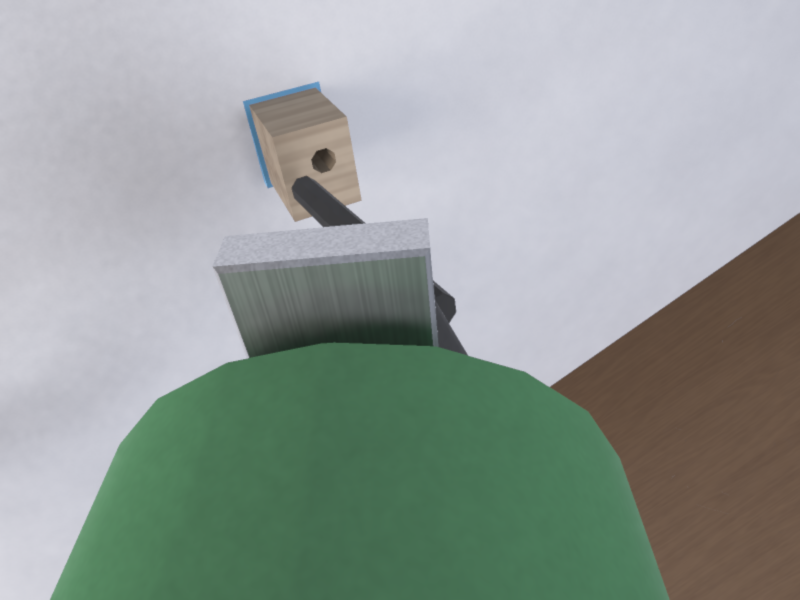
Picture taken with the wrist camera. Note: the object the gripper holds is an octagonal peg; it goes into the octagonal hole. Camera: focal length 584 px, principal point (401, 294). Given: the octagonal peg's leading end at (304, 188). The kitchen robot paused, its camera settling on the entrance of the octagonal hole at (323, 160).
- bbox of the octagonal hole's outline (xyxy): [311, 148, 335, 172]
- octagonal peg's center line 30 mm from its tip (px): (337, 219)
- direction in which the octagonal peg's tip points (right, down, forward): [-0.44, -0.43, 0.79]
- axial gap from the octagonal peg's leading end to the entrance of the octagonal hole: 15 mm
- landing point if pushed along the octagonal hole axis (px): (291, 170)
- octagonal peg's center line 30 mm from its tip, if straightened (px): (334, 232)

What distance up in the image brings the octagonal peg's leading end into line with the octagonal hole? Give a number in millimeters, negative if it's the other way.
2

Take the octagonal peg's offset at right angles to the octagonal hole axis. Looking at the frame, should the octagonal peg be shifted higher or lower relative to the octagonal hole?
Higher

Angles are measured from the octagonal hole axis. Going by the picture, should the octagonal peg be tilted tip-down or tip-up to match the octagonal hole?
tip-up

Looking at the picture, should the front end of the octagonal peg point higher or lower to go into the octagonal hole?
higher

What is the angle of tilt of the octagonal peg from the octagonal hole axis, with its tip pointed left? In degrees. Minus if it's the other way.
2

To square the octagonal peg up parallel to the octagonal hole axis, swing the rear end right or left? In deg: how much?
left, 2°

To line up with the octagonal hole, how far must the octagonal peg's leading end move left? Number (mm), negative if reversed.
-12
